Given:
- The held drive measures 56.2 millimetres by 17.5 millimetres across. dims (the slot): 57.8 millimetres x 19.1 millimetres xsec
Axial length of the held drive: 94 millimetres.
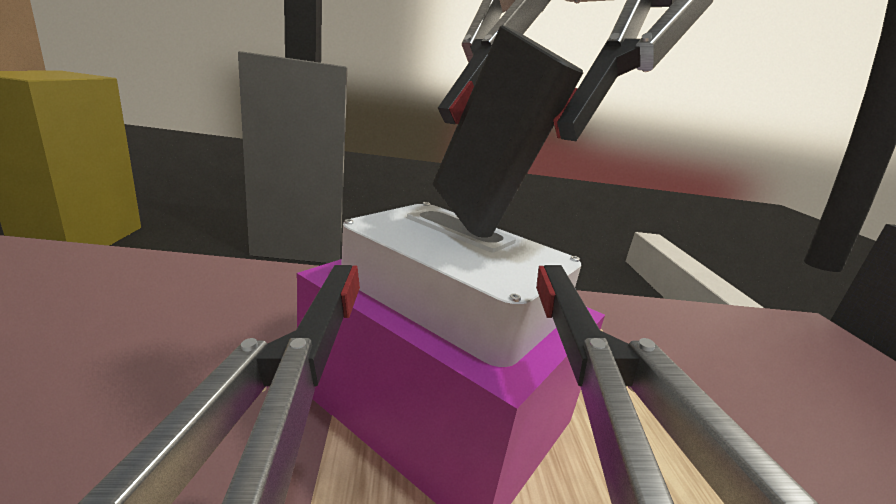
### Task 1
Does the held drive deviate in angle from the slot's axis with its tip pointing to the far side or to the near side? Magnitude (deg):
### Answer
far side, 10°
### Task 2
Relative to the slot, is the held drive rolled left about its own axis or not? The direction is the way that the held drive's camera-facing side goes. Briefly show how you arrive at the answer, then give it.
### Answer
Across its tip, its midline runs from (450, 207) to (471, 209)
Matched to the slot, that would run from (452, 210) to (468, 206)
So it's rolled about 20° left
So: yes
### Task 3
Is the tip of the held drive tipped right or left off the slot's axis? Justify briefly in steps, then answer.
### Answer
Tip at (460, 208)
50 mm back along its center line: (498, 131)
If it were straight, that would be at (474, 121)
The difference has a component of 25.5 px right
At about 1.87 px/mm, that's 25.5 / 1.87 = 13.6 mm
Its top leans asin(13.6 / 50) = 16° that way, so its tip points left
So: left
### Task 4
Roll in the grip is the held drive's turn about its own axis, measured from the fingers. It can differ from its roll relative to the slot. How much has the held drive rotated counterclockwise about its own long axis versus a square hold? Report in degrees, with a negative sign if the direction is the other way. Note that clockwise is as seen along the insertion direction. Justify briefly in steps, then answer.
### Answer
Across its tip, its midline runs from (450, 207) to (471, 209)
Square in the fingers, that would run from (452, 210) to (468, 206)
So it's rolled about 18° clockwise
So: -18
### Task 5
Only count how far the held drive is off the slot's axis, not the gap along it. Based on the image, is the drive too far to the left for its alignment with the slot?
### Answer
Yes
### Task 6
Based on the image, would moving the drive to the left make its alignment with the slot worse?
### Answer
Yes
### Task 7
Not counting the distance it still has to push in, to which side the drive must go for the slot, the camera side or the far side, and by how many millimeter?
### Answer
To the far side, 3.0 mm.
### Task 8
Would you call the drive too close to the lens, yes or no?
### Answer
Yes
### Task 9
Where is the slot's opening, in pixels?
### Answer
(460, 225)
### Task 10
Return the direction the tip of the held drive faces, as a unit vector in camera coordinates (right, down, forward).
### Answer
[-0.38, 0.76, 0.52]
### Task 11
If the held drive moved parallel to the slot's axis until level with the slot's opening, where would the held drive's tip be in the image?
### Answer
(457, 227)
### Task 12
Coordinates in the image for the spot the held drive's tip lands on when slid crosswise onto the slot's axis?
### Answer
(462, 207)
